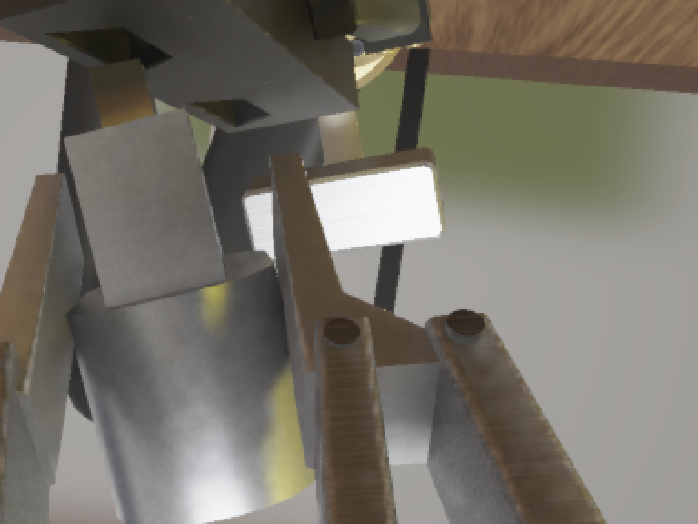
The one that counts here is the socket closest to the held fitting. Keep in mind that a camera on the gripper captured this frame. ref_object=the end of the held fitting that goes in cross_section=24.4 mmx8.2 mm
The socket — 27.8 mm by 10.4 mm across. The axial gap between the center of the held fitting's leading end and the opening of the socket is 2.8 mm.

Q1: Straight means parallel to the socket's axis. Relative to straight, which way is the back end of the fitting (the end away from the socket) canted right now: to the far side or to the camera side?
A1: Far side
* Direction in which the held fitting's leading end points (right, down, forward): [-0.24, -0.97, -0.06]
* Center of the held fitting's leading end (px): (120, 70)
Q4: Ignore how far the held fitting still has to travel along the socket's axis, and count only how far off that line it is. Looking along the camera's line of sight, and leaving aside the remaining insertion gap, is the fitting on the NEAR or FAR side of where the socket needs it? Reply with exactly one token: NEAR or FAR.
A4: FAR
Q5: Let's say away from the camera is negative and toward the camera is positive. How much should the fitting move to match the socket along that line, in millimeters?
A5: +2.2 mm
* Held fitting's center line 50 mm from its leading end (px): (189, 351)
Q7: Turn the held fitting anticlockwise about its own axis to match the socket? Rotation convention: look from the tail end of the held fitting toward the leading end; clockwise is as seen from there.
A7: Yes
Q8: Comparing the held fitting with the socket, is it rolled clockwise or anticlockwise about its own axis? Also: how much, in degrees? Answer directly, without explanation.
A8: Clockwise, 21 degrees
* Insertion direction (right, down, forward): [-0.07, -0.99, 0.10]
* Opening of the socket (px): (120, 50)
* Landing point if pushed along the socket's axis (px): (119, 54)
